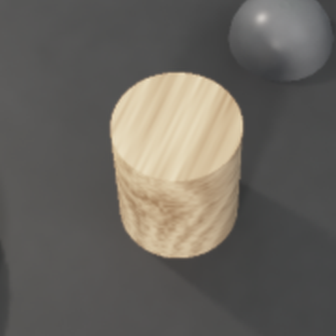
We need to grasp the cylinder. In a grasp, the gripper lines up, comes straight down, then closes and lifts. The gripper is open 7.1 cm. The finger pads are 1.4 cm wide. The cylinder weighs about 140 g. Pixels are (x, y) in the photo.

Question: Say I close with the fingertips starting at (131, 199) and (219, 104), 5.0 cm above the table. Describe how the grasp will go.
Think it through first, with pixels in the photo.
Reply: Way in: clear.
The fingers overlap it by 2.5 cm from their tips.
Width at the pads: 6.1 cm
Once gripped, the pads press on it head-on.
Weight: about 140 g
Center of mass: (177, 168), 0.2 cm horizontally from the middle of where it's gripped
The pads can hold that.
Answer: It's held firmly, and lifts cleanly.
